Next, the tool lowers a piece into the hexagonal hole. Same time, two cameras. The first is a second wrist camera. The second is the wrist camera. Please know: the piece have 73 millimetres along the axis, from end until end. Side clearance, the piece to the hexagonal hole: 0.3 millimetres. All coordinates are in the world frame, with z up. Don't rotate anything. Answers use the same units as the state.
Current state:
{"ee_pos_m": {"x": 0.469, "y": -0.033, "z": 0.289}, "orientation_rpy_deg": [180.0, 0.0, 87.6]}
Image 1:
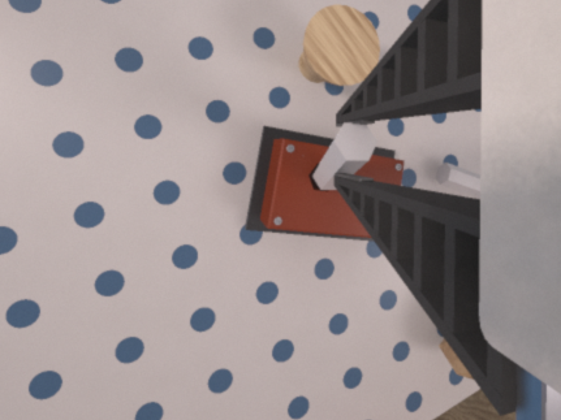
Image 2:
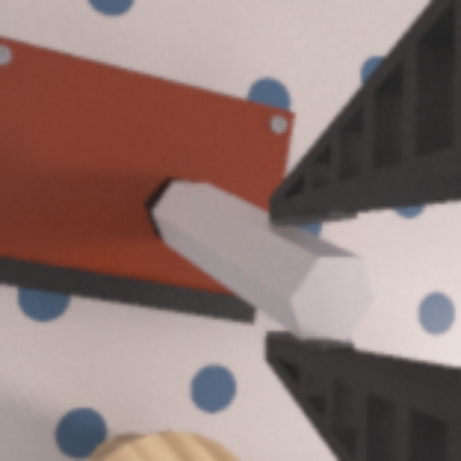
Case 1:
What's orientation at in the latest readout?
[180.0, 0.0, 87.6]
